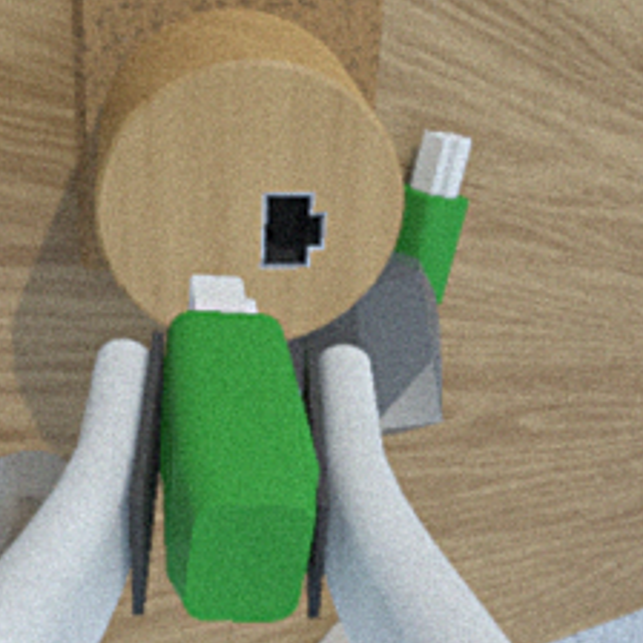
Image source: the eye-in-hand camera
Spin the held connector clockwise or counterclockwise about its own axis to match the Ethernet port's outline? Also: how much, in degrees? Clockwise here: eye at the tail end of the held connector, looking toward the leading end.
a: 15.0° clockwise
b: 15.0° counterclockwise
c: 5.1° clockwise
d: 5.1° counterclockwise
d

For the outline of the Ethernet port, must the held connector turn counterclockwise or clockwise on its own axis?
Counterclockwise

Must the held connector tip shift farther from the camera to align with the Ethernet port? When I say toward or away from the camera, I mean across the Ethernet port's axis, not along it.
Yes

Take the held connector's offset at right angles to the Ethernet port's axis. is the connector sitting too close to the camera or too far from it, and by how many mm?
too close to the camera, 4 mm

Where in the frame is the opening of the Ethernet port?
(286, 230)

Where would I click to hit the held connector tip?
(211, 313)

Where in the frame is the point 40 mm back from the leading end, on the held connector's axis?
(238, 502)

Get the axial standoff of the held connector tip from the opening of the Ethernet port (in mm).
29 mm

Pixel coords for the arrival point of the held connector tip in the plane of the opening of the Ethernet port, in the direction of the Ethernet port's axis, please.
(199, 228)

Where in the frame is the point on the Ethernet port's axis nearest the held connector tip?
(314, 314)

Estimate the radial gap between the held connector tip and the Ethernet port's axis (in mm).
14 mm
